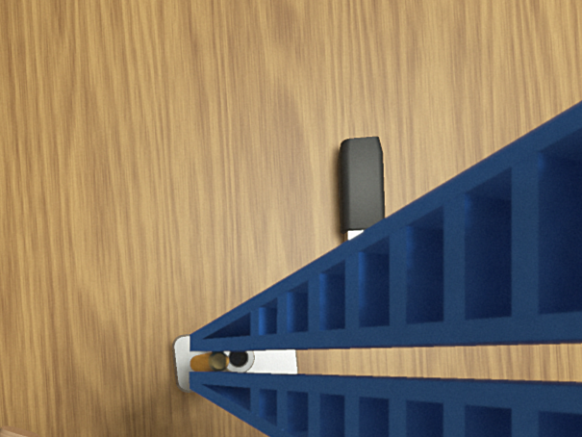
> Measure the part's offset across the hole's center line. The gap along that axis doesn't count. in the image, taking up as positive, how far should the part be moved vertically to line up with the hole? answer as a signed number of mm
+1.8 mm

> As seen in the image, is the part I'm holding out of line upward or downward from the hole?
downward

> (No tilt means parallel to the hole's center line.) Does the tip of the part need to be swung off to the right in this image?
Yes.

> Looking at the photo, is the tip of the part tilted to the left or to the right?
To the left.

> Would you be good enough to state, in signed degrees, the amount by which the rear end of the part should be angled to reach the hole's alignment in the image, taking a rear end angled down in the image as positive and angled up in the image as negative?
+1.6°

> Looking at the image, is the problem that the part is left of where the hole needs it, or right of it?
It's left of it.

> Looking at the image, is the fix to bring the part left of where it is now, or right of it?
The fix is to bring it right.

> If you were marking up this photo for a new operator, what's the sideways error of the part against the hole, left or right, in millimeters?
Left, 12.9 mm
